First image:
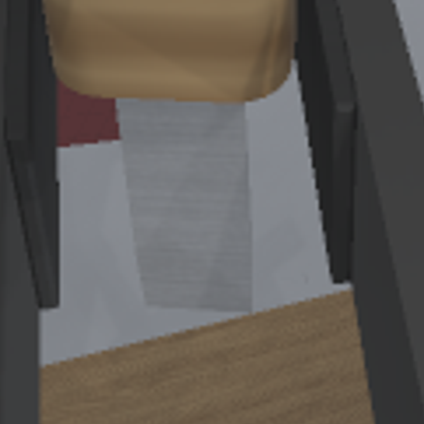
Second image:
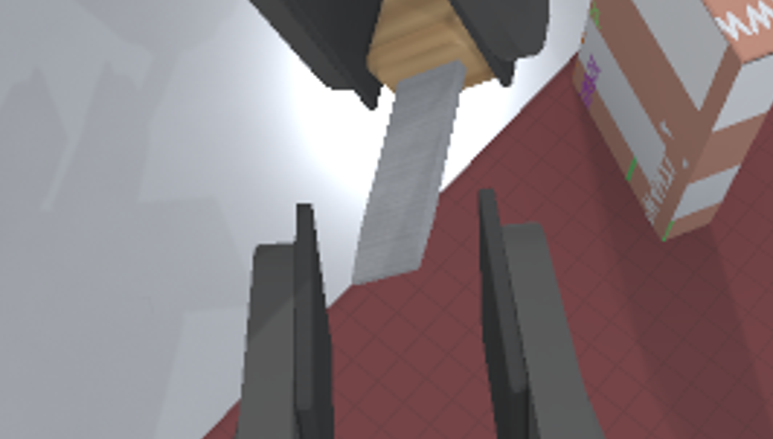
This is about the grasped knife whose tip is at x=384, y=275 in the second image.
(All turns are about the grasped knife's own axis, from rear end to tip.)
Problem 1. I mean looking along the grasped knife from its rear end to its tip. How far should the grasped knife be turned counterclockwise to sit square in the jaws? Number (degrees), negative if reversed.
11
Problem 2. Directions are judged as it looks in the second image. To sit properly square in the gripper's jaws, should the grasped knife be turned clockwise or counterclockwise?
clockwise
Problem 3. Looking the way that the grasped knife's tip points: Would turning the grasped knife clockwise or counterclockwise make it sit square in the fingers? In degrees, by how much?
11 deg counterclockwise
